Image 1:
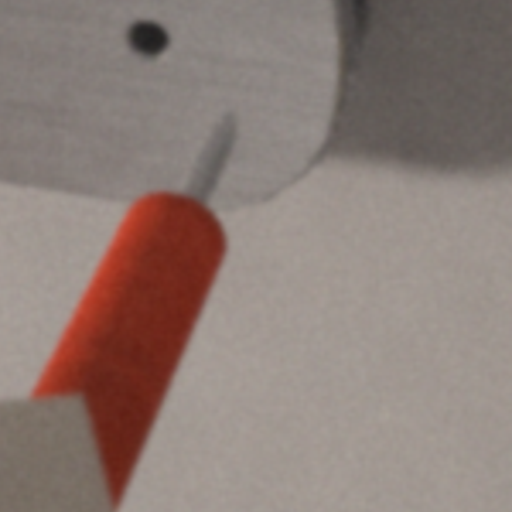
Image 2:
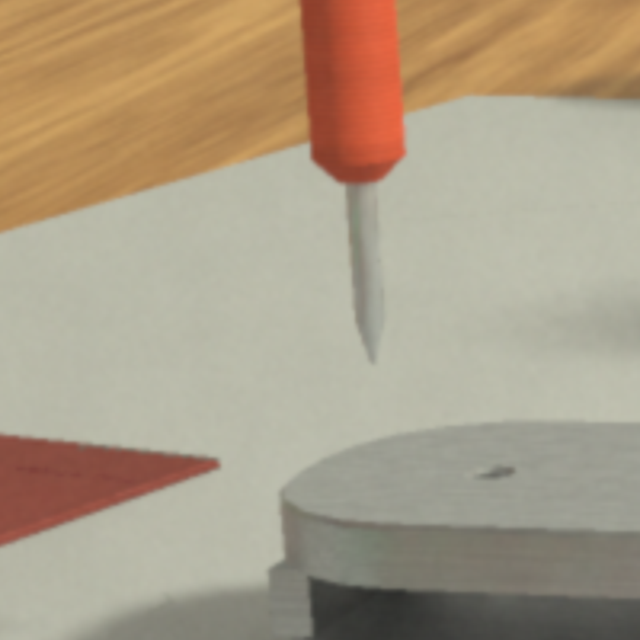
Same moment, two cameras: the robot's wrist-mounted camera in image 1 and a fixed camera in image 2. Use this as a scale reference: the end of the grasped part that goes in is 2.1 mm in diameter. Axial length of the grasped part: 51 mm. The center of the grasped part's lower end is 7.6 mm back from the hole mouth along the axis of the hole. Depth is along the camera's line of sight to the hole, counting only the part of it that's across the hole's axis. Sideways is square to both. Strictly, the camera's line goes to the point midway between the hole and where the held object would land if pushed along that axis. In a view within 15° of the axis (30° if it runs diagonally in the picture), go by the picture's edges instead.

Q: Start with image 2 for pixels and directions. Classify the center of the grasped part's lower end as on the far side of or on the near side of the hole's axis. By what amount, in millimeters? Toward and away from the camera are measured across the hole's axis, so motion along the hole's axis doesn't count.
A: far side, 3.4 mm
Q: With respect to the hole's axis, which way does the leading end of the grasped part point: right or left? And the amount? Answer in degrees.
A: 0°
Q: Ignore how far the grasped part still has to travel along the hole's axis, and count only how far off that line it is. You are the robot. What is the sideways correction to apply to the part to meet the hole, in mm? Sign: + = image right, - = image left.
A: +7.5 mm
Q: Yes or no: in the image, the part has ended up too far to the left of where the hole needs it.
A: Yes
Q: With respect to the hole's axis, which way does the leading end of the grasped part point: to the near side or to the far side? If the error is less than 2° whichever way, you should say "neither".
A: neither
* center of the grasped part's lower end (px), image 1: (234, 110)
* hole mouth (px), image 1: (148, 41)
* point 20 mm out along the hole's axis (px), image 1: (61, 194)
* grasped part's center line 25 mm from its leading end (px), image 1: (124, 343)
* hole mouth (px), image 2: (490, 472)
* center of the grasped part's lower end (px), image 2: (373, 364)
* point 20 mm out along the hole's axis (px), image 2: (469, 189)
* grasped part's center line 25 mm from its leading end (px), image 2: (348, 8)
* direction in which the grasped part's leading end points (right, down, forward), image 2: [0.05, 0.98, 0.20]
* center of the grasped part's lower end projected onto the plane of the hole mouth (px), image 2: (381, 469)
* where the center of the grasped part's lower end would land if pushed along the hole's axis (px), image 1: (258, 55)
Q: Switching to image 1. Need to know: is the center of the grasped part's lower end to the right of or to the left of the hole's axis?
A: right
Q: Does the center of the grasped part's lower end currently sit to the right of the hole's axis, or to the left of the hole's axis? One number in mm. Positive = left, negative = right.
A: -7.6
